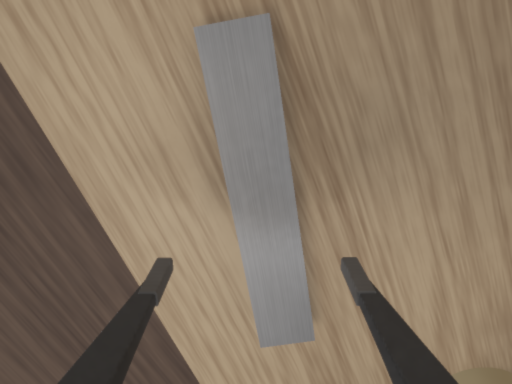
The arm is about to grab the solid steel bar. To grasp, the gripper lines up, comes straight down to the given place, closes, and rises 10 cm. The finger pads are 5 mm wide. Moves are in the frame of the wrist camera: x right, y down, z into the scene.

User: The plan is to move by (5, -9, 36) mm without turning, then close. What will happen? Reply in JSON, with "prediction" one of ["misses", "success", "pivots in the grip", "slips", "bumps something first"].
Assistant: {"prediction": "misses"}

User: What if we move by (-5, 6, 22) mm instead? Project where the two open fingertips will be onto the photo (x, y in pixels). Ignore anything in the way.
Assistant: (174, 266) and (321, 265)

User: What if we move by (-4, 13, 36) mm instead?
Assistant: (180, 272) and (318, 272)
